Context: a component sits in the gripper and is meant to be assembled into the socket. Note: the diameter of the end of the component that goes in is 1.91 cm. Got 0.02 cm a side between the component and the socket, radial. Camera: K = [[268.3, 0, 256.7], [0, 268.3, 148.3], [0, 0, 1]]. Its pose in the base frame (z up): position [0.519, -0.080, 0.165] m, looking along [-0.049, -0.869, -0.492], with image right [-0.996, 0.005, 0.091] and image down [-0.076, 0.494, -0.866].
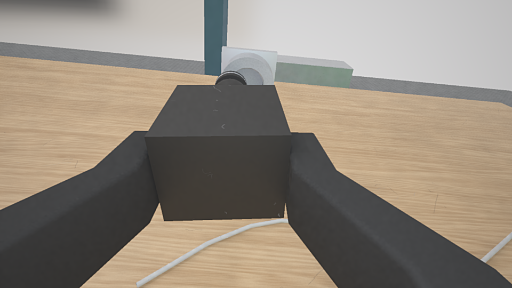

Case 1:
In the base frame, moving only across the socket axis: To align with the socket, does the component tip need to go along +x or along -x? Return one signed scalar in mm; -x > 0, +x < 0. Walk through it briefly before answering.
Move right ≈ 9.3 mm, along [-0.99, 0.00, -0.12]
Move farther from the camera ≈ -1.2 mm, along [0.12, 0.00, -0.99]
x: 9.3 × -0.99 + -1.2 × 0.12 = -9.4 mm
=> 9.4
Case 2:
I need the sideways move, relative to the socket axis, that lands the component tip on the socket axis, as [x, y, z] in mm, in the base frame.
[-9.4, 0.0, 0.1]
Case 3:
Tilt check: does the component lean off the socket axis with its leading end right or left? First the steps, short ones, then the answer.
Leading end at [231, 85]
50 mm back along its center line: [227, 121]
If it were straight, that would be at [222, 118]
The difference has a component of 6.0 px right
At about 2.29 px/mm, that's 6.0 / 2.29 = 2.6 mm
Its rear end leans asin(2.6 / 50) = 3° that way, so its leading end points left
=> left
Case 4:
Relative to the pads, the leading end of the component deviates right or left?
left
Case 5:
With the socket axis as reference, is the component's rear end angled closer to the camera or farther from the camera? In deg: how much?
1° farther
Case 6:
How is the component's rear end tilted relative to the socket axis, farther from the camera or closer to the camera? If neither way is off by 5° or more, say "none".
none
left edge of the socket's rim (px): [231, 81]
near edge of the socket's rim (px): [250, 69]
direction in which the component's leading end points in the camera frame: [-0.05, -0.52, 0.85]
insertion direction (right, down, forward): [0.00, -0.49, 0.87]
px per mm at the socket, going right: 1.6
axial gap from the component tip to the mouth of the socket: 3.2 mm
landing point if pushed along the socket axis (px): [231, 83]
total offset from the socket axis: 9.4 mm
